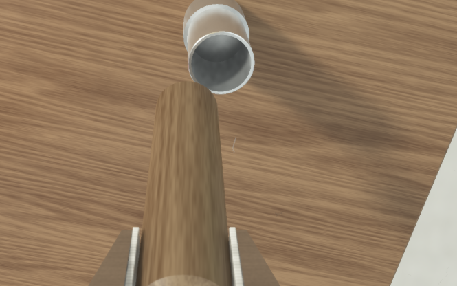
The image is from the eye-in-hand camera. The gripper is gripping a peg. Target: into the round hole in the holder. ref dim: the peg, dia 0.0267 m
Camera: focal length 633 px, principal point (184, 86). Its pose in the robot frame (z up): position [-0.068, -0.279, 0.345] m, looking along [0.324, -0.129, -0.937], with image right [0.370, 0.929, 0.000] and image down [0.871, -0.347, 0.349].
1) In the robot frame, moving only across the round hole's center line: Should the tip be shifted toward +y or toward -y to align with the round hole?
+y
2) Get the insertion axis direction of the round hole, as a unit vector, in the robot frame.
[0.00, 0.00, -1.00]
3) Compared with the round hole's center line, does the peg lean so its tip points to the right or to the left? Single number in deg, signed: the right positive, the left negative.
1
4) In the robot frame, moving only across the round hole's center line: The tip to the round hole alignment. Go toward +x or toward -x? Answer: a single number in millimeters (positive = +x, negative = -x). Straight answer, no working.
-6.7
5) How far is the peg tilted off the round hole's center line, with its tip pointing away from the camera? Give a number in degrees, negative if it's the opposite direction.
-4
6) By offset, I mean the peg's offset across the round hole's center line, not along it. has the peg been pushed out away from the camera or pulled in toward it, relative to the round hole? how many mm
pushed out away from the camera, 12.0 mm
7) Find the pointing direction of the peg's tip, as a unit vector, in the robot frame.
[-0.07, 0.04, -1.00]
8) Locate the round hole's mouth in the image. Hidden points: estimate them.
(221, 63)
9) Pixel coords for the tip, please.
(186, 107)
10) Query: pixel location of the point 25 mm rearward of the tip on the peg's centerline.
(186, 135)
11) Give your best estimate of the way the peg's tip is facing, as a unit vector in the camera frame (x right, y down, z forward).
[0.01, -0.42, 0.91]
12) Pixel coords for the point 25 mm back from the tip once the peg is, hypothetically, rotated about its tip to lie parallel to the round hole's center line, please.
(187, 131)
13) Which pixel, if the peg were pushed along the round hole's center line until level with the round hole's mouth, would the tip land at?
(186, 91)
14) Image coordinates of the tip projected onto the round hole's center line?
(223, 77)
